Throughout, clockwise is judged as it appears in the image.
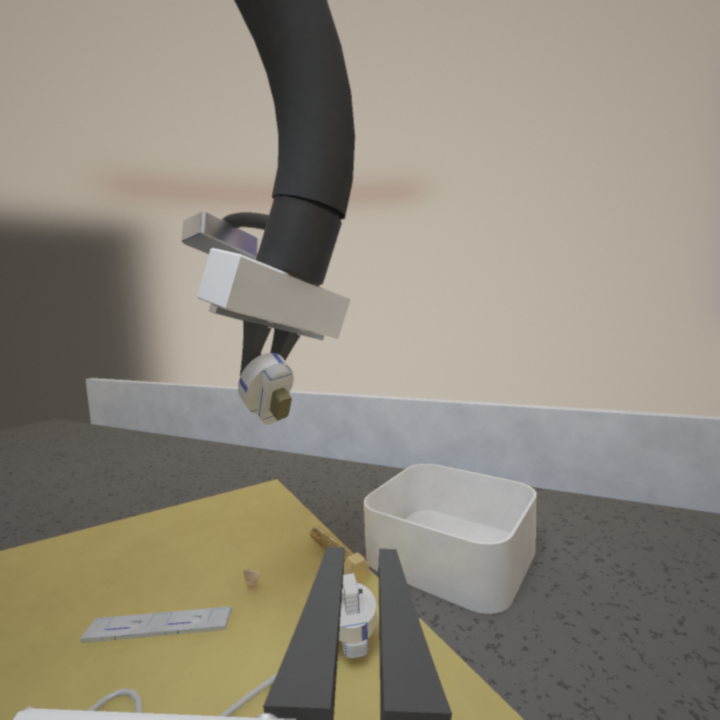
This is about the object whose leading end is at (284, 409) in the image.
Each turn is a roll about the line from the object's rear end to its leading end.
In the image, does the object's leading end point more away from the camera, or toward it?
Toward

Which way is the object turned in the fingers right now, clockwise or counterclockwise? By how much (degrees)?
Counterclockwise, 26°
